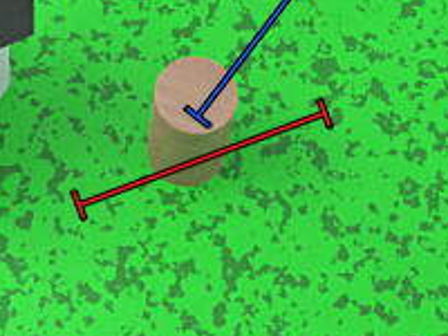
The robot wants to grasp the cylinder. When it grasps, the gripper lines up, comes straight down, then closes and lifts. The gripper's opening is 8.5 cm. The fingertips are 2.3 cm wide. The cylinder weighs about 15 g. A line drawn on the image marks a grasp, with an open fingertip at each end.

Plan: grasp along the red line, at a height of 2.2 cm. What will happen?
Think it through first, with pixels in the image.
Open fingertips: (78, 205) and (324, 113)
Way in: clear.
The fingers overlap it by 2.5 cm from their tips.
Width at the pads: 2.5 cm
Once gripped, the pads press on it head-on.
Weight: about 15 g
Center of mass: (190, 123), 0.8 cm horizontally from the middle of where it's gripped
The pads can hold that.
Answer: It's held firmly, and lifts cleanly.
